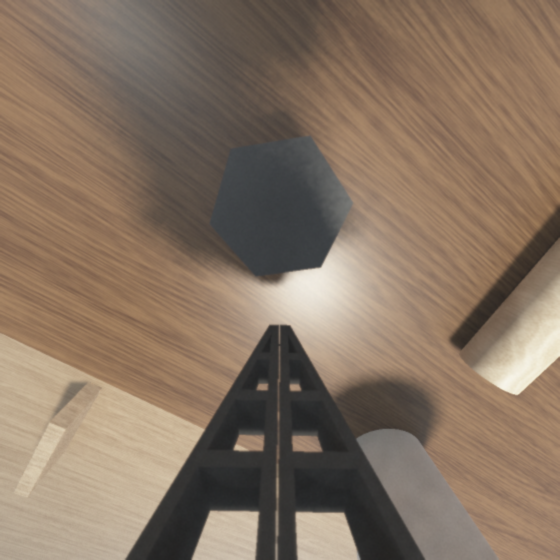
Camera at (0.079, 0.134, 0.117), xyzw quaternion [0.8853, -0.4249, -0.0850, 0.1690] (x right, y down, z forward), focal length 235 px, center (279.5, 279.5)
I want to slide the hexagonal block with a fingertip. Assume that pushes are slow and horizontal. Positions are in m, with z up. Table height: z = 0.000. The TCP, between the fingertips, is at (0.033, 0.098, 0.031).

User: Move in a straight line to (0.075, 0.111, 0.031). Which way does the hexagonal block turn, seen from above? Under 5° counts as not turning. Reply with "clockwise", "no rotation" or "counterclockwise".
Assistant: counterclockwise

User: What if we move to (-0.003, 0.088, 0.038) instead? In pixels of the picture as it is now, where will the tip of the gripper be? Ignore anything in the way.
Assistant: (246, 402)

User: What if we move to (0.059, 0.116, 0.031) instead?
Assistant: (286, 261)
